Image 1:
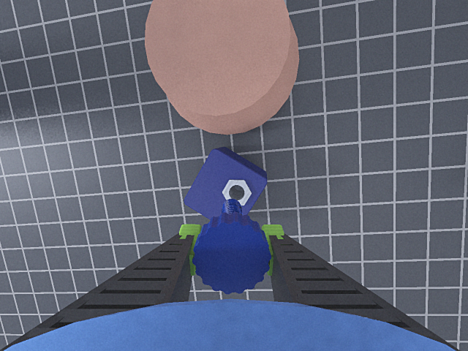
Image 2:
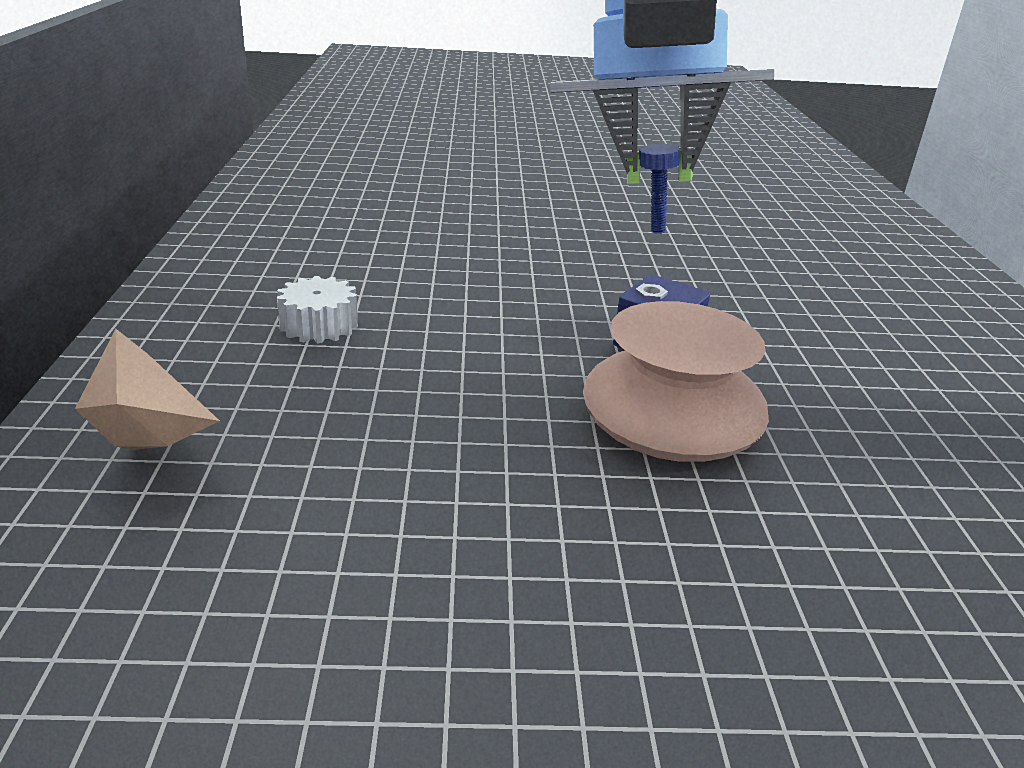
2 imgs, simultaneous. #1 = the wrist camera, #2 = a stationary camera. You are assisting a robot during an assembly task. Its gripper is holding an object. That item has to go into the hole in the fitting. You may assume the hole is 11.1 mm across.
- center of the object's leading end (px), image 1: [231, 207]
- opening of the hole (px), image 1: [236, 192]
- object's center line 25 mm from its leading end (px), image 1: [231, 225]
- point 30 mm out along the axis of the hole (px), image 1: [230, 205]
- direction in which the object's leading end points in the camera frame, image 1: [-0.01, -0.17, 0.98]
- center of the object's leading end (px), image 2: [658, 231]
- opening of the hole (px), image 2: [651, 290]
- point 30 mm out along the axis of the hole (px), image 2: [658, 246]
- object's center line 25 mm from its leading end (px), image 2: [658, 191]
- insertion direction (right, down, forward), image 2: [-0.06, 0.85, 0.52]
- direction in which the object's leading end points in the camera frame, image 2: [0.07, 0.86, 0.50]
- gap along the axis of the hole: 41.2 mm
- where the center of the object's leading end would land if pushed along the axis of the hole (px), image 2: [648, 291]
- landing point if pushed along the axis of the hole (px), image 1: [239, 189]

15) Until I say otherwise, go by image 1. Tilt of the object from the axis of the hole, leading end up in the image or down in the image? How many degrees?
1° up

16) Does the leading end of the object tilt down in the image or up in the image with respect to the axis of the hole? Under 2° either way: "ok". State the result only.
ok

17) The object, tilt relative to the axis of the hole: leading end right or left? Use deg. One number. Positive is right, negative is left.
-8

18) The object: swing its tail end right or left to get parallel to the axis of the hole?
left

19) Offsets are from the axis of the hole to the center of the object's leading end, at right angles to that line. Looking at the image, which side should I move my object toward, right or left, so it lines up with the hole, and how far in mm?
Left, 2.1 mm

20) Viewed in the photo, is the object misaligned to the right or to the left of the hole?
Right

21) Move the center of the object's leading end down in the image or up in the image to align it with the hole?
down
